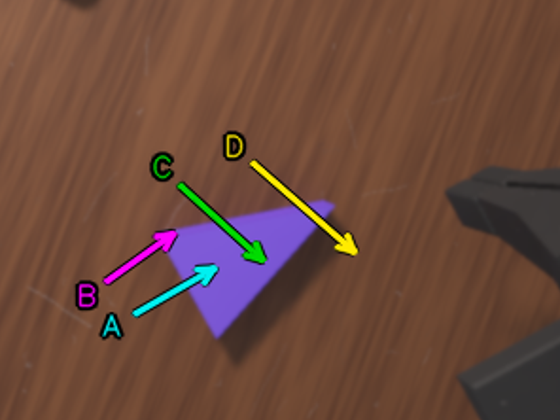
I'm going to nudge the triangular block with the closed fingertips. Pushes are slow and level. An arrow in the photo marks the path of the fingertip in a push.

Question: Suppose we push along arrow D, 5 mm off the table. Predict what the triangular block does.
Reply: It slides, and turns clockwise by about 35° (seen from above).
